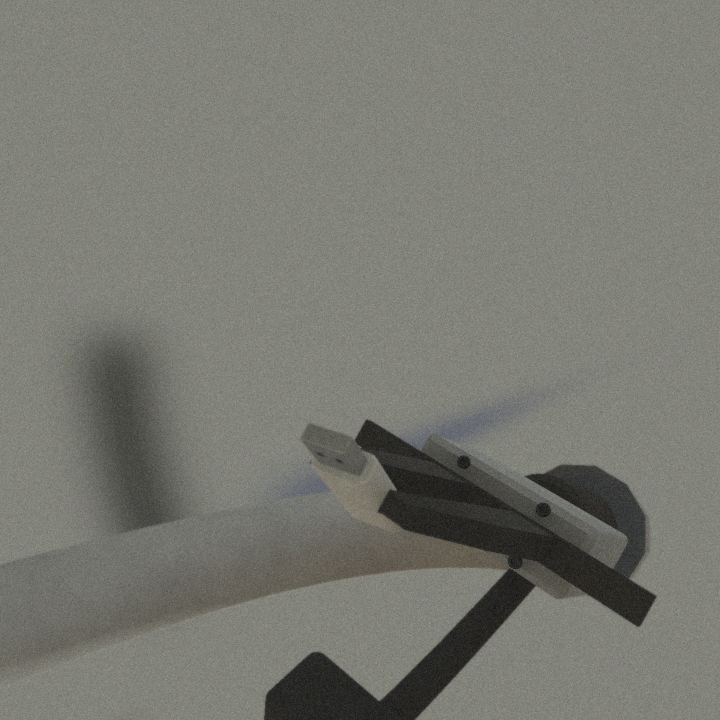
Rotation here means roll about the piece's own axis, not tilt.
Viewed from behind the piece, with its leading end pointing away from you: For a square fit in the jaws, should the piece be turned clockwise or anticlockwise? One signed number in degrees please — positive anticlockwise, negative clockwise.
+13
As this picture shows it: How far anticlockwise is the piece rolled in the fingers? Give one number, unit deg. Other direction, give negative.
+13
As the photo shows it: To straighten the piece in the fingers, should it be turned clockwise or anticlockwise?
Clockwise
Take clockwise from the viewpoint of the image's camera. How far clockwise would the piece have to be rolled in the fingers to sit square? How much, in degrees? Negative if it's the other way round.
+13
